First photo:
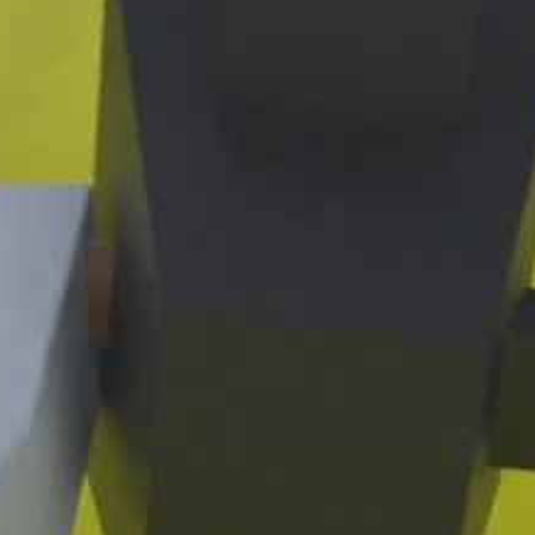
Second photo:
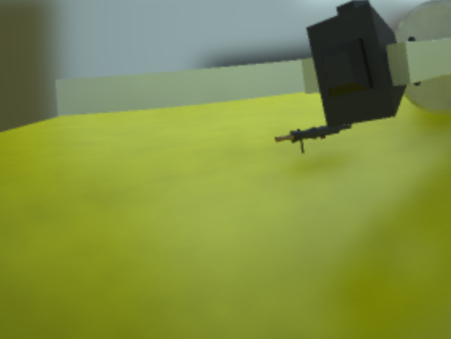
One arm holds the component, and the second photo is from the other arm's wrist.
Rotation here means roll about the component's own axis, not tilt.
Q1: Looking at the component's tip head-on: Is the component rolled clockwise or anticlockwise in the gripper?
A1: Anticlockwise
